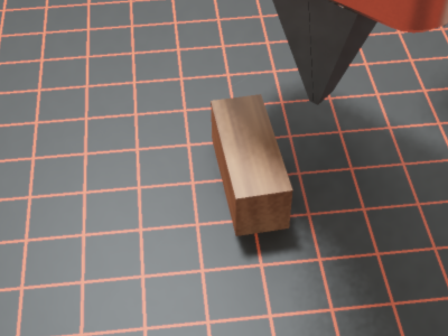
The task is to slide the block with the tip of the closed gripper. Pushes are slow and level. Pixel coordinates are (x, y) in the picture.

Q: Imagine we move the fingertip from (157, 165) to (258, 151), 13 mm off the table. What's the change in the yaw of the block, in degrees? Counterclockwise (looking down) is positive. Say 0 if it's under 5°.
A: -39
